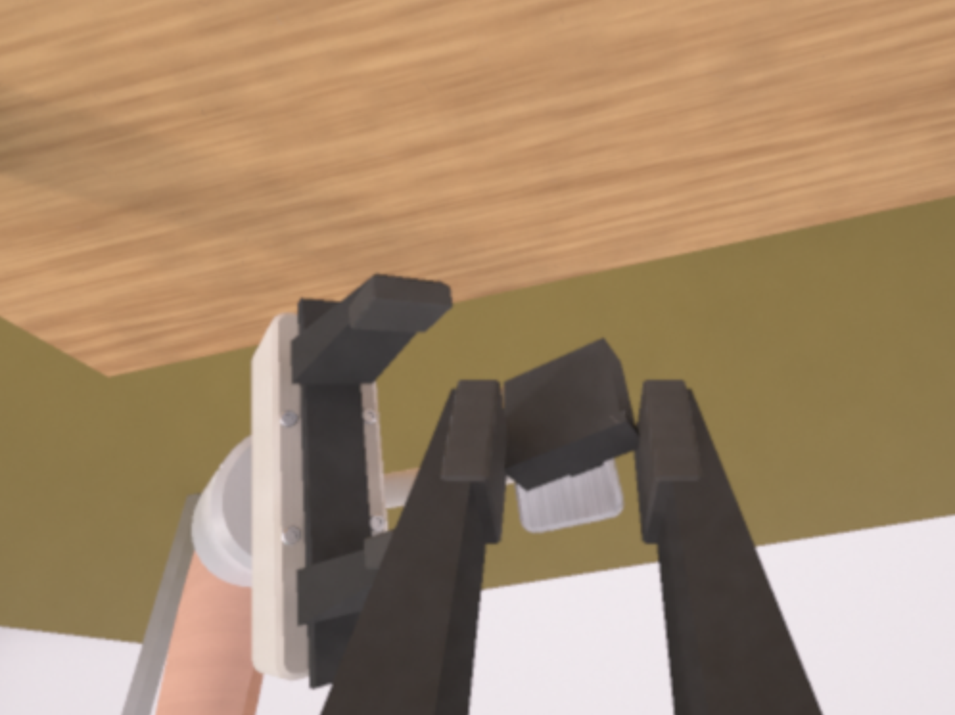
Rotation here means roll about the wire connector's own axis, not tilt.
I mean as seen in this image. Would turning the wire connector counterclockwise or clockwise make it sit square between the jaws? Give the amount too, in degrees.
27.6° clockwise
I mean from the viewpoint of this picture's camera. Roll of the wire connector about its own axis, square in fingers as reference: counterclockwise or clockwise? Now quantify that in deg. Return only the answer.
27.6° counterclockwise
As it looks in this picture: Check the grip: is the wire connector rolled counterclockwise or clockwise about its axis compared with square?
counterclockwise
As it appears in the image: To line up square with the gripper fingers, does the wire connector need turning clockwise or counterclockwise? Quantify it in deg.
27.6° clockwise
